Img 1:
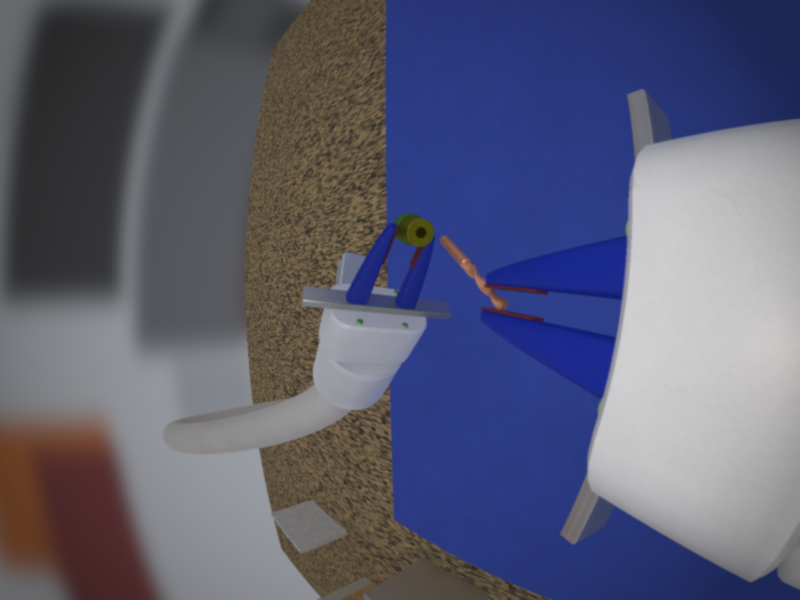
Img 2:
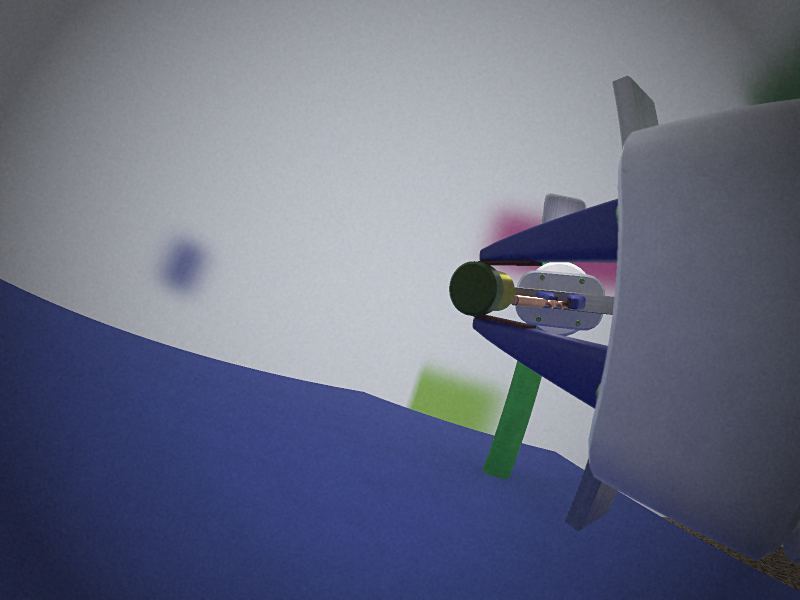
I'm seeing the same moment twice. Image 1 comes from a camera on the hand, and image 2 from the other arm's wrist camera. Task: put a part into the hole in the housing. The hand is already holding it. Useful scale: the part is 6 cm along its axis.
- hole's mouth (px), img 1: (421, 232)
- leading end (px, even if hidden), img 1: (444, 239)
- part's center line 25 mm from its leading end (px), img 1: (465, 262)
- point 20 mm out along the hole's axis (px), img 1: (435, 238)
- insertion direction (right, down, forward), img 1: [-0.32, -0.33, 0.89]
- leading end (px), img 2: (513, 300)
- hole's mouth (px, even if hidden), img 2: (496, 291)
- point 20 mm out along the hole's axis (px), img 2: (513, 292)
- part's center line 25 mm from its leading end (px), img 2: (539, 302)
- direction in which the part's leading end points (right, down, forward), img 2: [-0.83, -0.06, -0.56]
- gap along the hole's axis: 23.0 mm
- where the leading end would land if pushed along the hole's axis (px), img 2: (495, 299)
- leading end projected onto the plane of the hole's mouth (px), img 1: (426, 233)
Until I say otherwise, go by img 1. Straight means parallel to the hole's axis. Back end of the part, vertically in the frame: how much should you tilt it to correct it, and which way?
15°, up
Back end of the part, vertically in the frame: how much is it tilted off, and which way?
15°, down
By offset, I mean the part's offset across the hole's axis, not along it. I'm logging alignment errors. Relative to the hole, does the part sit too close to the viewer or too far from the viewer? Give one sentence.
It sits too far from the viewer.
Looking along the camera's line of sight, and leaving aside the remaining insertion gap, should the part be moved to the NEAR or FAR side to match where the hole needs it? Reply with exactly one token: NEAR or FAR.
NEAR
